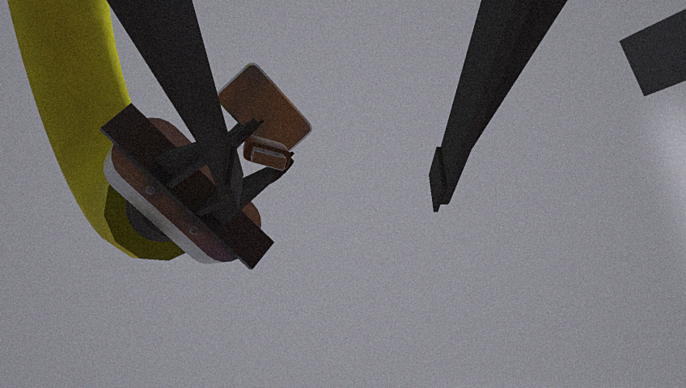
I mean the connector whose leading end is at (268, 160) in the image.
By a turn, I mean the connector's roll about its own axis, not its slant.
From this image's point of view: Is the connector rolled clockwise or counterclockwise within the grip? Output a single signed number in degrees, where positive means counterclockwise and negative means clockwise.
31.4
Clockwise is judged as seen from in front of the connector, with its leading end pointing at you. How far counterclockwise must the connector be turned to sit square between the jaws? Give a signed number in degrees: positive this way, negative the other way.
-31.4
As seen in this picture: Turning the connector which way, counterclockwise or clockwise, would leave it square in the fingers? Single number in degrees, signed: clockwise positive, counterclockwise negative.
31.4
